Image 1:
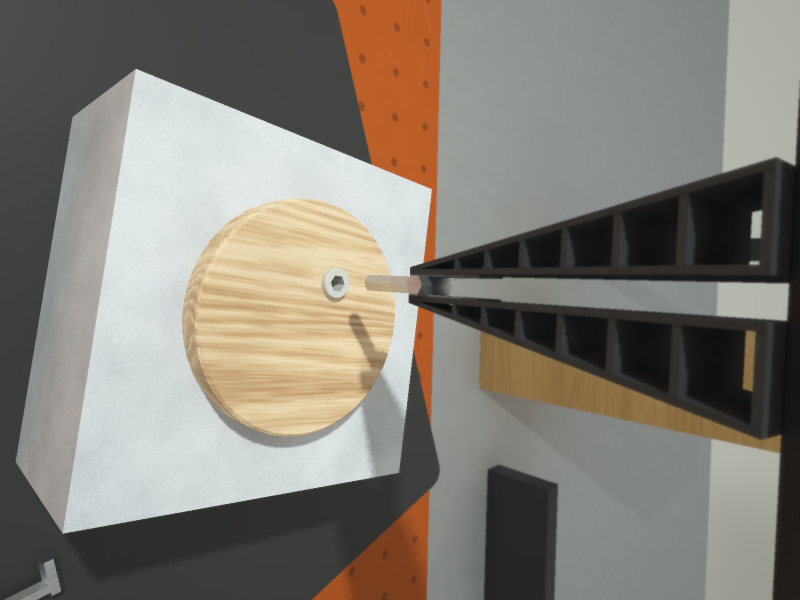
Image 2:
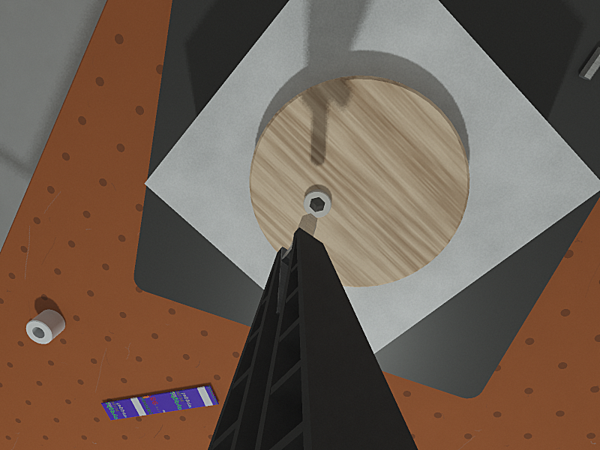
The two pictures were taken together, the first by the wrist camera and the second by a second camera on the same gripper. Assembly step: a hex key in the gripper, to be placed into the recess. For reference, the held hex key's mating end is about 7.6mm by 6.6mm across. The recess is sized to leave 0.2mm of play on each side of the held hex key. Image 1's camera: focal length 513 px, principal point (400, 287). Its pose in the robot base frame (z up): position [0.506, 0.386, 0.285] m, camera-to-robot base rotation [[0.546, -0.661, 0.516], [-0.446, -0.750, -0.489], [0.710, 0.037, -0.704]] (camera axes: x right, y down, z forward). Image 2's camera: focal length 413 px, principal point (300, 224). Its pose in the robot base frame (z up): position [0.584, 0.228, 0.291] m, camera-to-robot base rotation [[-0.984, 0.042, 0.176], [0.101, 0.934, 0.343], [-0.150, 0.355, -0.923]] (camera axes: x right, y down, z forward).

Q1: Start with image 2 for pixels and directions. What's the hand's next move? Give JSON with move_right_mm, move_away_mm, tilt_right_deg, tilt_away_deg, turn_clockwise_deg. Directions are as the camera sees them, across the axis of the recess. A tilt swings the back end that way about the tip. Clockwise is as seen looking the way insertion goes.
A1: {"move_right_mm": 0.7, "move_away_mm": -0.8, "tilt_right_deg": 0, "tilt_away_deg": 0, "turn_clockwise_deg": 5}
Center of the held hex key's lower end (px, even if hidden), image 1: (370, 282)
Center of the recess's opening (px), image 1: (337, 283)
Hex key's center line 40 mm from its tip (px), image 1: (442, 286)
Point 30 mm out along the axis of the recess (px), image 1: (383, 285)
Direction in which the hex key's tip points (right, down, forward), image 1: [-0.71, -0.04, 0.71]
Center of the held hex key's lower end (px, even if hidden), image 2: (309, 220)
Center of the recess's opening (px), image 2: (317, 204)
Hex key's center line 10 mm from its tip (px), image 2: (306, 229)
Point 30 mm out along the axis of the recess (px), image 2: (309, 227)
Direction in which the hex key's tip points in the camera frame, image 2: [0.14, -0.35, 0.92]
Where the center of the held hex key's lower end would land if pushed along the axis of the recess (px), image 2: (315, 205)
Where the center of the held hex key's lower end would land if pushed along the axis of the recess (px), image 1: (338, 281)
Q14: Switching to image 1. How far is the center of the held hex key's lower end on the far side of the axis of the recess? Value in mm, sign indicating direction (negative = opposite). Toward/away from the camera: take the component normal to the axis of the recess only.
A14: 0.4
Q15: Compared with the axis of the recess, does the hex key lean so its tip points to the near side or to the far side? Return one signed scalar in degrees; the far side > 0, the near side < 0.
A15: 0
